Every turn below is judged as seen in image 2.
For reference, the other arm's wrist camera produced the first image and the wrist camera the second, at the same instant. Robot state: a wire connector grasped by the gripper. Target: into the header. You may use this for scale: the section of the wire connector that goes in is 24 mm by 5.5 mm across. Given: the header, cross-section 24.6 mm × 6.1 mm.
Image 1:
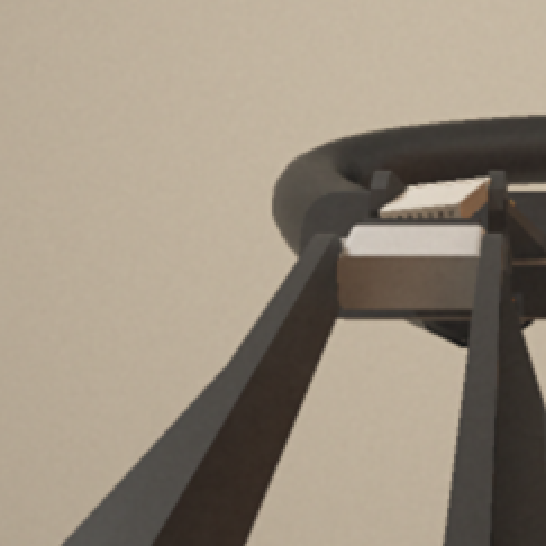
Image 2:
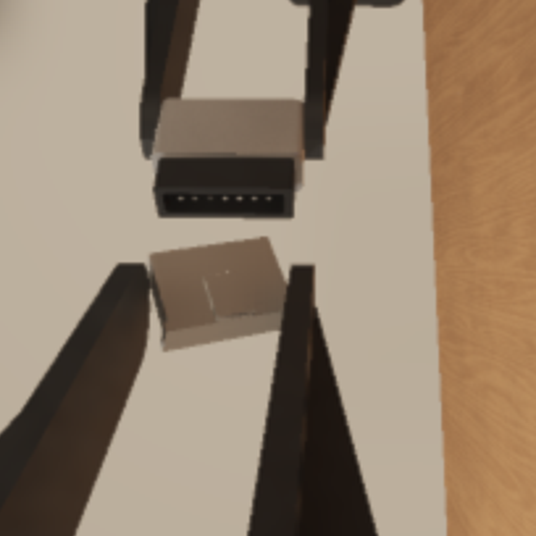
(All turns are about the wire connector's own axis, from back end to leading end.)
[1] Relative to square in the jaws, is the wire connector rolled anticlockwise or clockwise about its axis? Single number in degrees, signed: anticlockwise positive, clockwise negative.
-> -14
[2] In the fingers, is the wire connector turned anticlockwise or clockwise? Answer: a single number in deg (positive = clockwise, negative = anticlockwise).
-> 14
